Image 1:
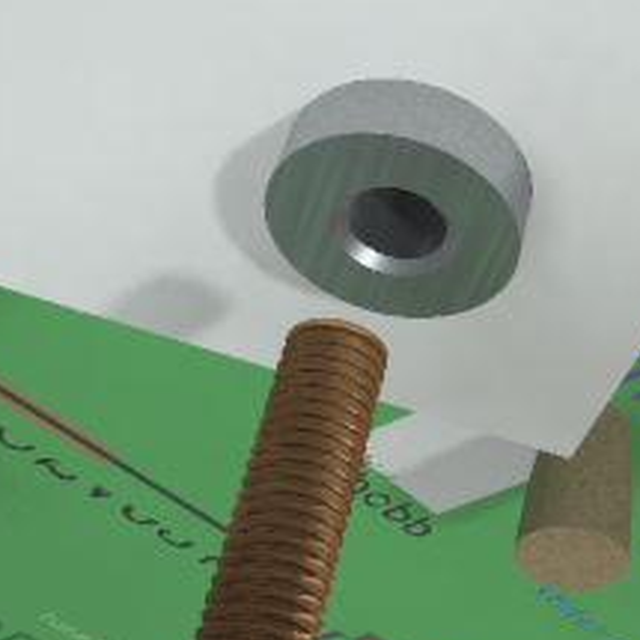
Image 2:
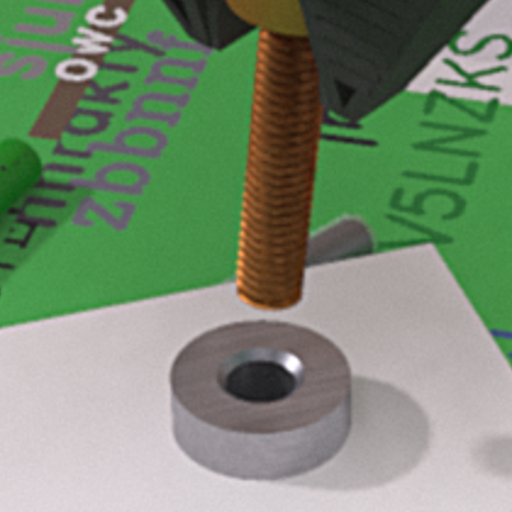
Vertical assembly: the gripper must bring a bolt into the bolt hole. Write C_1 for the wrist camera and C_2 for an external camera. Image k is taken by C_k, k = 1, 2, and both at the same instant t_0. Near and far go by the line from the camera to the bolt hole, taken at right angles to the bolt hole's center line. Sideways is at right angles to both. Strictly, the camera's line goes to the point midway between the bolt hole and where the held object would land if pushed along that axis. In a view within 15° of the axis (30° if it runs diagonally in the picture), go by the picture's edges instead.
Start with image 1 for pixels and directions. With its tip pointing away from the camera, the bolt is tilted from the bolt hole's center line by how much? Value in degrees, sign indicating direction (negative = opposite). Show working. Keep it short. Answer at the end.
If it were straight, the bolt would be seen about 51° from end-on
It's seen about 57° from end-on
Its tail end leans 57 - 51 = 6° away from the camera, so its tip points toward the camera
=> -6
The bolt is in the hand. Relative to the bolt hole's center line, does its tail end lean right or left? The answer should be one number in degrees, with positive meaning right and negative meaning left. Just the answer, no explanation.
+2
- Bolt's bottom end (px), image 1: [338, 345]
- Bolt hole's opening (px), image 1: [394, 232]
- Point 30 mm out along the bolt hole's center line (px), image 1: [324, 457]
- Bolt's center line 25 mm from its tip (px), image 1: [273, 581]
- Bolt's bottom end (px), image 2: [269, 293]
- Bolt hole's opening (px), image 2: [260, 375]
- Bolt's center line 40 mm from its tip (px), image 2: [293, 46]
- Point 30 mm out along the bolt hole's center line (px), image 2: [258, 210]
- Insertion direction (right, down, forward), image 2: [-0.04, 0.75, 0.65]
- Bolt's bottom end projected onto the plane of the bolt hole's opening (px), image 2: [270, 381]
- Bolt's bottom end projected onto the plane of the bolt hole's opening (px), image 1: [375, 231]
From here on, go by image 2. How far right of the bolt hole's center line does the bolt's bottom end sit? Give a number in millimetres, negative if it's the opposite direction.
+1.4
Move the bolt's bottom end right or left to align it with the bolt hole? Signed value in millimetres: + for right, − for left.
-1.4
